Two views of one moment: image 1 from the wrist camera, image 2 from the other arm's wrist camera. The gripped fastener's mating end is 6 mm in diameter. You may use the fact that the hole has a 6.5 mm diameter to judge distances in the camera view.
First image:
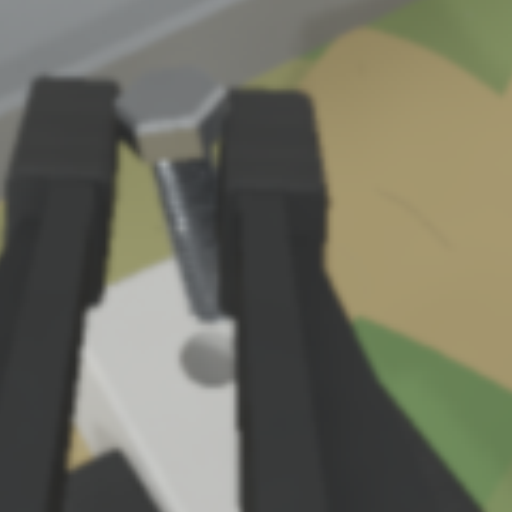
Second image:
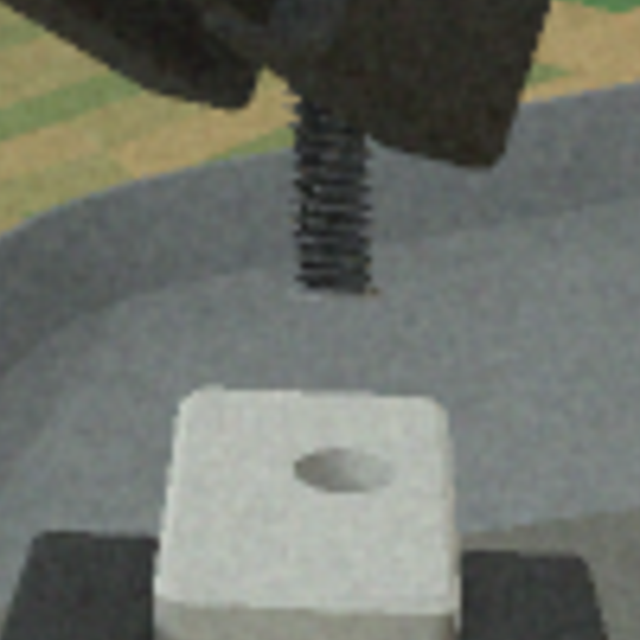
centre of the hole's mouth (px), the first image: [211, 359]
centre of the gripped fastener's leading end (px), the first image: [217, 305]
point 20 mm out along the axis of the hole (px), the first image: [221, 240]
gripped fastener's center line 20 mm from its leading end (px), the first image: [176, 133]
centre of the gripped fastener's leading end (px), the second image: [334, 297]
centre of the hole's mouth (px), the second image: [344, 471]
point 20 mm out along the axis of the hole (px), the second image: [356, 172]
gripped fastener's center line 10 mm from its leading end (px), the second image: [330, 134]
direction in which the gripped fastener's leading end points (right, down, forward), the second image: [0.02, 1.00, -0.05]
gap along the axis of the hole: 12.4 mm
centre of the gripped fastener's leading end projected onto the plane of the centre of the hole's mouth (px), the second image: [327, 482]
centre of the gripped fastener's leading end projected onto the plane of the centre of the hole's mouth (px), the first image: [211, 377]
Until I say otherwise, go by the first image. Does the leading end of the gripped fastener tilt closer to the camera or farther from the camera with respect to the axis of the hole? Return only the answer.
closer
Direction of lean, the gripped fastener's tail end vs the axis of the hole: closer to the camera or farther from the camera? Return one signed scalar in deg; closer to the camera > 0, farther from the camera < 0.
-16
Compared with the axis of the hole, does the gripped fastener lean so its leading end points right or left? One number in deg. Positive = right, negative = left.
14
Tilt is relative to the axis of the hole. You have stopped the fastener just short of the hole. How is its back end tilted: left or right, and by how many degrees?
Left, 14°
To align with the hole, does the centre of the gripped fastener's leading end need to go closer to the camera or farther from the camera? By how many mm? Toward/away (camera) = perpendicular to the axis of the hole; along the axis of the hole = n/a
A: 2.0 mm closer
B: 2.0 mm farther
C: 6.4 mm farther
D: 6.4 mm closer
B
